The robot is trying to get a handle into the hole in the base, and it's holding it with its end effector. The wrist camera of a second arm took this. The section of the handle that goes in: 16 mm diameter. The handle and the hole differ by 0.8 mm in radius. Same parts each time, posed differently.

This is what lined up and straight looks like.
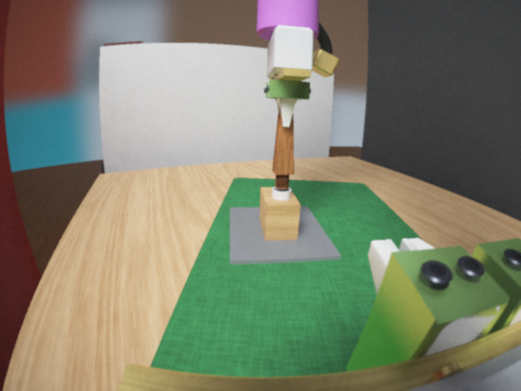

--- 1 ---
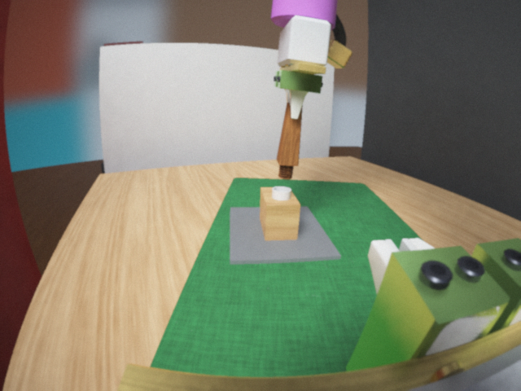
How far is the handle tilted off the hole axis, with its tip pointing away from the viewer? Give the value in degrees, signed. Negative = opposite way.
5.3
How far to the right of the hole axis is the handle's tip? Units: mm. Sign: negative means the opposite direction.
2.8
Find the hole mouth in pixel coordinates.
[281, 189]
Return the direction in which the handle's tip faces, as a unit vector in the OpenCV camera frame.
[-0.09, 0.90, 0.42]

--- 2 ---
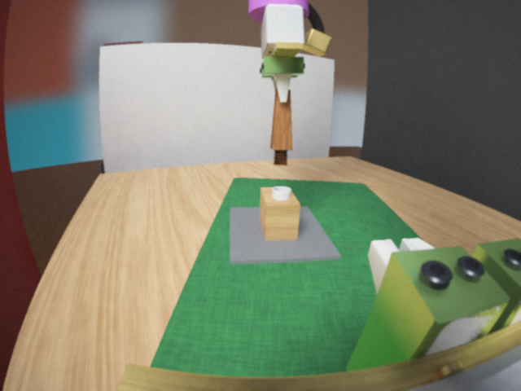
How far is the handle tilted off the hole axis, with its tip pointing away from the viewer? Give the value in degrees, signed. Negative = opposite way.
-6.1
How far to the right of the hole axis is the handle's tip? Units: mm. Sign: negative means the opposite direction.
-2.9
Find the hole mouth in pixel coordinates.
[281, 189]
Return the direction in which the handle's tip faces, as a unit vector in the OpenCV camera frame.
[-0.03, 0.97, 0.23]

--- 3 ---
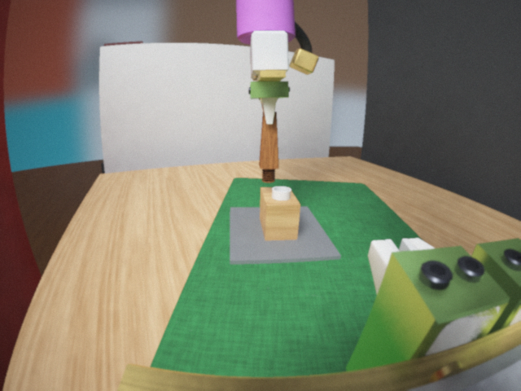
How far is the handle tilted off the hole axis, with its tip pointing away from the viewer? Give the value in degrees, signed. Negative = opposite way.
-0.1
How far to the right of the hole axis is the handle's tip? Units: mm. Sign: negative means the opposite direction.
-15.4
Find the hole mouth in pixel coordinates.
[281, 189]
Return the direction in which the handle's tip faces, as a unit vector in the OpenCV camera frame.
[-0.01, 0.94, 0.33]

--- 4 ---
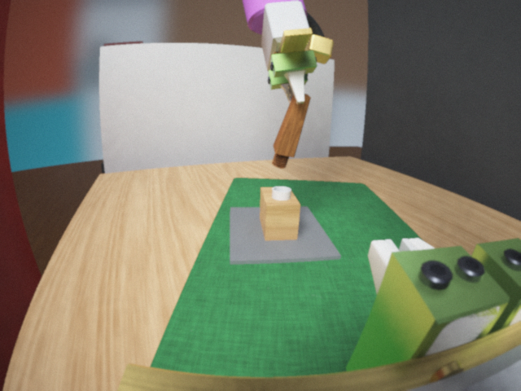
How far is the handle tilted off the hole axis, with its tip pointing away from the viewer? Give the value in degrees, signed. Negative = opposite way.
13.5
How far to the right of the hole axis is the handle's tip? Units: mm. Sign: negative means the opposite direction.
-4.7
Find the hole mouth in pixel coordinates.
[281, 189]
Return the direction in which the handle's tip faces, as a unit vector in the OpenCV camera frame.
[-0.26, 0.80, 0.54]
